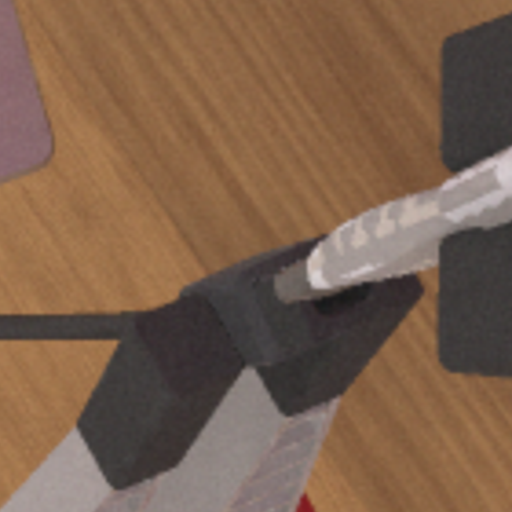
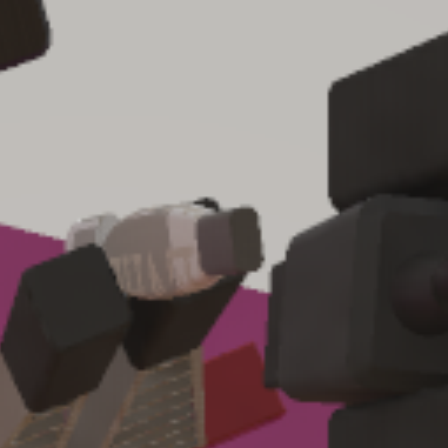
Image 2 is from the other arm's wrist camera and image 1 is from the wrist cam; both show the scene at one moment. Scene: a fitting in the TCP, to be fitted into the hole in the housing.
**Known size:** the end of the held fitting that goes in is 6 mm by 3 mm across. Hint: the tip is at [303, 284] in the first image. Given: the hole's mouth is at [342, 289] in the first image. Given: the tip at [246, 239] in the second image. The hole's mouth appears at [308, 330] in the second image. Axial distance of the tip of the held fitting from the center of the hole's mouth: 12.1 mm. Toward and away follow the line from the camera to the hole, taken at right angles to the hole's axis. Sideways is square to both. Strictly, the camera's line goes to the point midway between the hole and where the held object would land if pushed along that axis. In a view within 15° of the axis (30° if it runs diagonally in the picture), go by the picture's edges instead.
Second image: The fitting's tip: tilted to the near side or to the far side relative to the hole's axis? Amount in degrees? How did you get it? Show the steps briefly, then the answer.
Tip at [246, 239]
50 mm back along its center line: [110, 260]
If it were straight, that would be at [139, 295]
The difference has a component of 15.1 px to the near side
At about 8.31 px/mm, that's 15.1 / 8.31 = 1.8 mm
Its rear end leans asin(1.8 / 50) = 2° that way, so its tip points to the far side
=> Far side, 2°
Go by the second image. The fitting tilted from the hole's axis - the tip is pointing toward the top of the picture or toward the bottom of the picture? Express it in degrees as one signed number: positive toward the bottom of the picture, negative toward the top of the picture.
6
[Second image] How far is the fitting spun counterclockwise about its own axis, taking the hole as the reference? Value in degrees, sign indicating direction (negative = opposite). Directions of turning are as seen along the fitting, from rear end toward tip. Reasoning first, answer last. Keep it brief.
Across its tip, its midline runs from [242, 206] to [251, 272]
Matched to the hole, that would run from [249, 206] to [243, 272]
So it's rolled about 13° clockwise
=> -13
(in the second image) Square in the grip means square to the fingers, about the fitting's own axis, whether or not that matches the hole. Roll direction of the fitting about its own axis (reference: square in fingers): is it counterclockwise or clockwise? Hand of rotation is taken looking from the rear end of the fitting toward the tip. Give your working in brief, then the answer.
Across its tip, its midline runs from [242, 206] to [251, 272]
Square in the fingers, that would run from [236, 208] to [257, 270]
So it's rolled about 12° counterclockwise
=> Counterclockwise
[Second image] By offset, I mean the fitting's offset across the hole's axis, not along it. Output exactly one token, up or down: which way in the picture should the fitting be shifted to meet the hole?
down
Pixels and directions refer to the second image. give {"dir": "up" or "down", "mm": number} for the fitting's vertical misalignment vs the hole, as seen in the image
{"dir": "up", "mm": 9.5}
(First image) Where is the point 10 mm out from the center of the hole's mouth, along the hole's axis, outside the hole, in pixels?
[384, 280]
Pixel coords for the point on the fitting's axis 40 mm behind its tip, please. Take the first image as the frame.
[463, 211]
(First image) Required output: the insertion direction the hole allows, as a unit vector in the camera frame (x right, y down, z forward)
[-0.34, -0.05, 0.94]
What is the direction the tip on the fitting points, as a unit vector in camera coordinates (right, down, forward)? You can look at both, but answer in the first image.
[-0.25, -0.02, 0.97]
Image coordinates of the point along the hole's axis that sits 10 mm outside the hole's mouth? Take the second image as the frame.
[277, 339]
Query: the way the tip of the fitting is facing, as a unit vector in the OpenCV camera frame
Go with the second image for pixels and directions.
[0.25, 0.19, -0.95]
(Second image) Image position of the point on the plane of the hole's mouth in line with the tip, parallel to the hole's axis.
[282, 221]
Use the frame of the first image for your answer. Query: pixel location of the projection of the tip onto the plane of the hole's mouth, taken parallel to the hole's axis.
[256, 295]
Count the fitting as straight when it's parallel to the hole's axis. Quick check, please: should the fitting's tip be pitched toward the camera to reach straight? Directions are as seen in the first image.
Yes
